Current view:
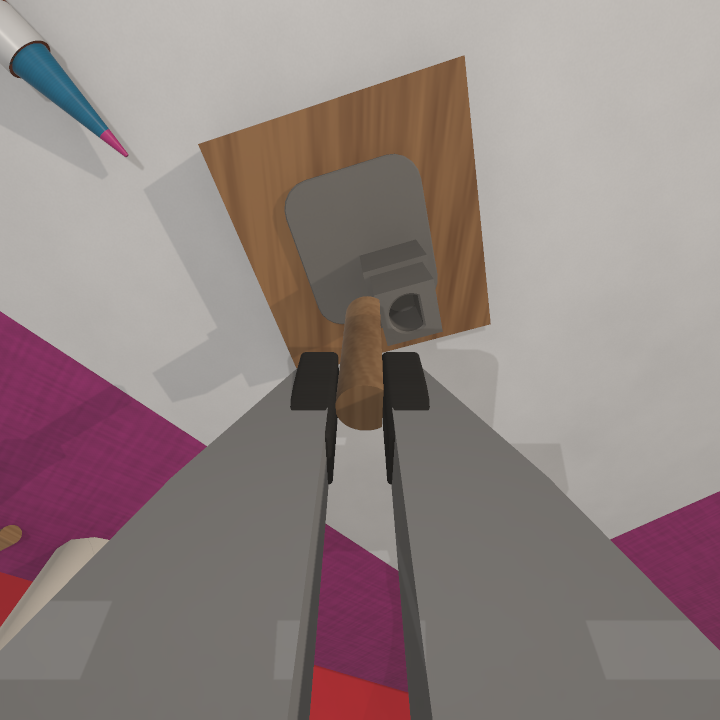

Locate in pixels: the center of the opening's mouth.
(409, 314)
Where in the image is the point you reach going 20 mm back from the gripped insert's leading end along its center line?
(366, 354)
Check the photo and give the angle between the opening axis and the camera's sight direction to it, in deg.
27 deg
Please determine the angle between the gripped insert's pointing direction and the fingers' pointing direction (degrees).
4 deg
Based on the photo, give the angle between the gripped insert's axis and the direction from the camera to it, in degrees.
28 deg
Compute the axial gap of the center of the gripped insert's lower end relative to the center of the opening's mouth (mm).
8.0 mm
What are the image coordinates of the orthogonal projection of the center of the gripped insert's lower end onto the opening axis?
(413, 325)
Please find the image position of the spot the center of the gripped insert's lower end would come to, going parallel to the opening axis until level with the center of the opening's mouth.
(365, 304)
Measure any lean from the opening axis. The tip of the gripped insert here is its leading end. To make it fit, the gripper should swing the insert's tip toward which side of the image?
Left
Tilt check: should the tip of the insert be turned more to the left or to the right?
left
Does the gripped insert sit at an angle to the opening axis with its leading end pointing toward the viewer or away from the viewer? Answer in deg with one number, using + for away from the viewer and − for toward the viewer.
-2
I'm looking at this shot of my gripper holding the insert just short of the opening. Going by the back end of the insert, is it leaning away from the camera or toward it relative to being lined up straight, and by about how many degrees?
Away from the camera, 2°
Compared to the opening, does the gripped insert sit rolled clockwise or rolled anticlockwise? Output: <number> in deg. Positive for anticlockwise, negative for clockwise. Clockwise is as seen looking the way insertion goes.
-15
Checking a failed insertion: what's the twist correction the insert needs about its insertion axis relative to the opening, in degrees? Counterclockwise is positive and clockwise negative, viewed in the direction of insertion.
15°
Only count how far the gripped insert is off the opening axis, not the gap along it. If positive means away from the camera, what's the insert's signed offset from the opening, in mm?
-7.4 mm
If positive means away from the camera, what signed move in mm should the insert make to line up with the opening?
+7.4 mm
